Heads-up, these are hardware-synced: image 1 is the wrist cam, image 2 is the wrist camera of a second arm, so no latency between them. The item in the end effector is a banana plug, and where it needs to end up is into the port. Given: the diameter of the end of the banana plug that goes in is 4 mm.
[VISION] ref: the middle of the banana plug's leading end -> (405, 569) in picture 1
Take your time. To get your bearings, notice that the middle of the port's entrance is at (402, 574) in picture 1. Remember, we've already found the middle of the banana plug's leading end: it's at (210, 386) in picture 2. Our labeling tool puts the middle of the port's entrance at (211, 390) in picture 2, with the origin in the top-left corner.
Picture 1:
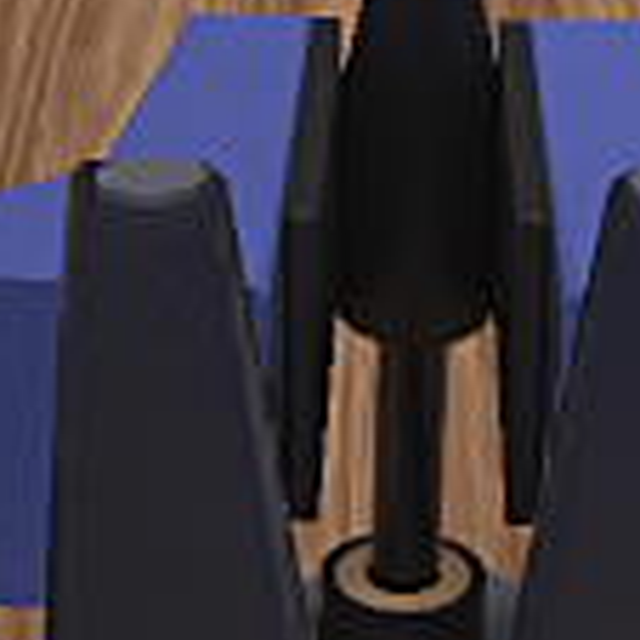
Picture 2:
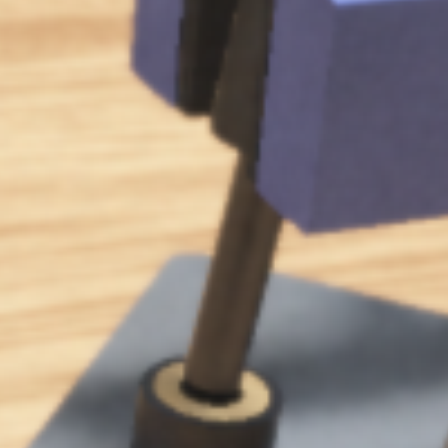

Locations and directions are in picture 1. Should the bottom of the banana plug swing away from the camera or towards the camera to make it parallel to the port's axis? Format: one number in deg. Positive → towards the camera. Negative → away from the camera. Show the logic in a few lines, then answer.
Bottom at (405, 569)
30 mm back along its center line: (420, 108)
If it were straight, that would be at (416, 85)
The difference has a component of 21.0 px towards the camera
At about 7.19 px/mm, that's 21.0 / 7.19 = 2.9 mm
Its rear end leans asin(2.9 / 30) = 6° that way, so its bottom points away from the camera
Final answer: 6
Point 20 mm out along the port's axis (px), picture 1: (409, 262)
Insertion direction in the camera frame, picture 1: [-0.02, 0.96, 0.26]
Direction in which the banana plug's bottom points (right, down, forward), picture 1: [-0.02, 0.93, 0.35]
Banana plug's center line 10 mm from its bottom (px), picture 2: (244, 251)
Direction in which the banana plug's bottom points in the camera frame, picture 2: [-0.15, 0.85, 0.51]
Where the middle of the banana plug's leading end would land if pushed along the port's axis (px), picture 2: (209, 390)
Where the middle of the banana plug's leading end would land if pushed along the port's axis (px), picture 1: (405, 573)
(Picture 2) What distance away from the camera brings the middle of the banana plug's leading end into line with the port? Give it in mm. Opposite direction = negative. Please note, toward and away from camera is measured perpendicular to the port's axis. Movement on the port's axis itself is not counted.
-0.1
